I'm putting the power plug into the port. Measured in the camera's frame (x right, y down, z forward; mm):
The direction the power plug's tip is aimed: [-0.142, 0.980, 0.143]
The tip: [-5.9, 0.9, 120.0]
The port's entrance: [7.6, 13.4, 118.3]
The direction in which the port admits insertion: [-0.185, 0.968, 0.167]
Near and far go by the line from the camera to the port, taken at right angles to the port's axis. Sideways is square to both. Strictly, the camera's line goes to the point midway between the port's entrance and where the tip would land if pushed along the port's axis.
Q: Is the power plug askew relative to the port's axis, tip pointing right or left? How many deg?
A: Right, 3°

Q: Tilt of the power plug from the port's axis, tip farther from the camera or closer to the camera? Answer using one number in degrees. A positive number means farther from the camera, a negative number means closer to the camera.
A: -1

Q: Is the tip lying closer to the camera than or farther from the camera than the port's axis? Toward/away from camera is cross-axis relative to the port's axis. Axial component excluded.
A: Farther

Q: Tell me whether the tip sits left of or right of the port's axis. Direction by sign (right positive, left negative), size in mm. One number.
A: -16
